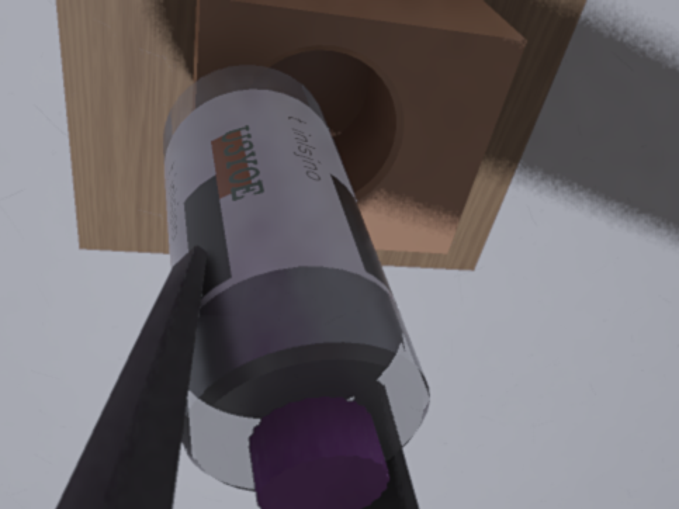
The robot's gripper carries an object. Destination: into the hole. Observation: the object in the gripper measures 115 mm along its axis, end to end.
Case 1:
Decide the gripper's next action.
Tilt the object's back end 2° left and 5° closer to the camera, pivoting on its leading end. Shift the object 22 mm right and 9 mm farther from the camera. Then slide it straight in.
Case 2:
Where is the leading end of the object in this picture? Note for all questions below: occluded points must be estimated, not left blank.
[245, 141]
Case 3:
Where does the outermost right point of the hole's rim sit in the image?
[397, 118]
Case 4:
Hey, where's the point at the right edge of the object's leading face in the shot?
[316, 123]
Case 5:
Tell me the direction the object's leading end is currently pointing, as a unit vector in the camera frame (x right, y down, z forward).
[-0.18, -0.74, 0.65]
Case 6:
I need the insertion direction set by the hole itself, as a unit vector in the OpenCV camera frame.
[-0.13, -0.68, 0.72]
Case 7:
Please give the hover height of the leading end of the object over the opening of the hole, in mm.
11
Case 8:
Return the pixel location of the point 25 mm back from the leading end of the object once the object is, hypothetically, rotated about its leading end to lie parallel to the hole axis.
[250, 185]
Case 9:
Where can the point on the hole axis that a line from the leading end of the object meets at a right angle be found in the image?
[322, 153]
